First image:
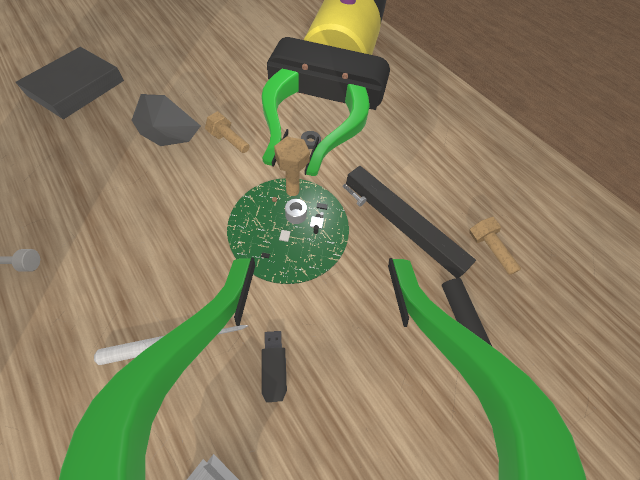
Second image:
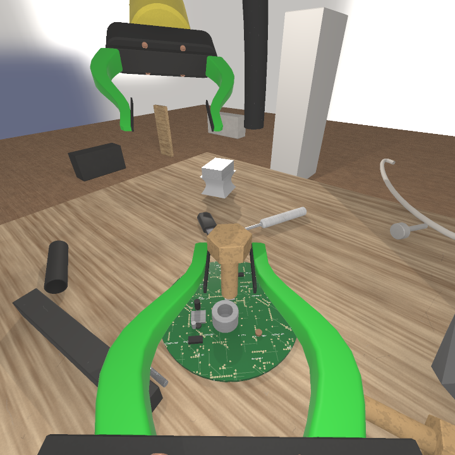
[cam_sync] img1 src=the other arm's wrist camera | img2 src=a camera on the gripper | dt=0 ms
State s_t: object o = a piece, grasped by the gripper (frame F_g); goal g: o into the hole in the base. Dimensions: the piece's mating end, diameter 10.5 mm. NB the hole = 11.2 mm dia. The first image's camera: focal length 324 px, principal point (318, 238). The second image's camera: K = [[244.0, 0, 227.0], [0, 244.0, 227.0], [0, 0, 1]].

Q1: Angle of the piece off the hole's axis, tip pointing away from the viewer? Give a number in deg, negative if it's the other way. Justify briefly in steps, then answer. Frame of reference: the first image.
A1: Tip at (292, 191)
30 mm back along its center line: (292, 166)
If it were straight, that would be at (292, 167)
The difference has a component of 0.2 px away from the viewer
At about 1.06 px/mm, that's 0.2 / 1.06 = 0.2 mm
Its top leans asin(0.2 / 30) = 0° that way
So: 0
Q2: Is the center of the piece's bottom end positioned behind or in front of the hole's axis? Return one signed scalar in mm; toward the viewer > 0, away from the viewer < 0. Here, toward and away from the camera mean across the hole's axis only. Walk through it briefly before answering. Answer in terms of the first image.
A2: The first image: tip at (292, 191), hole at (296, 207)
The second image: tip at (229, 293), hole at (225, 310)
Let g be the gap along the axis, d the offset away from the first image's camera, and s the offset to the right in the first image
s ≈ -2.5 mm
In the first image it looks 12.7 mm out along the axis: 0.56 g + 0.83 d + 0.01 s = 12.7
In the second image it looks 10.3 mm out along the axis: 0.6 g - 0.77 d - 0.22 s = 10.3
Solving: g = 19.3 mm, d = 2.3 mm
So: -2.3
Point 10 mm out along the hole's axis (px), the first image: (296, 200)
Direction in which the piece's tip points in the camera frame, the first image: [-0.06, 0.48, 0.88]
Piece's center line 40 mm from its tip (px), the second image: (229, 246)
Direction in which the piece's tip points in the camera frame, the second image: [0.00, 0.82, 0.57]
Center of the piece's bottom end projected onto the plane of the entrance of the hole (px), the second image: (229, 312)
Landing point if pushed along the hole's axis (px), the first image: (293, 205)
